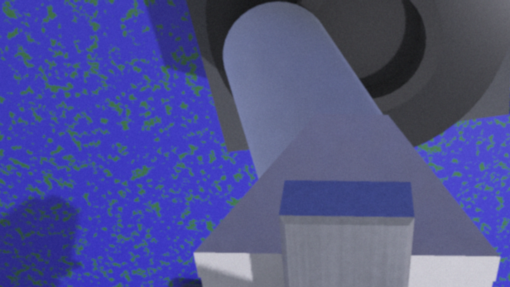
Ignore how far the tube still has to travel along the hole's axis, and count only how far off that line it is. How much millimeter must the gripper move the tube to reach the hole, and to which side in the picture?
28.9 mm to the right

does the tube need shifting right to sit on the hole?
yes

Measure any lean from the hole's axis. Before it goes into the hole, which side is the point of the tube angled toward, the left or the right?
It's angled toward the left.

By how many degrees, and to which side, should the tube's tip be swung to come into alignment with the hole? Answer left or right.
11 degrees, right
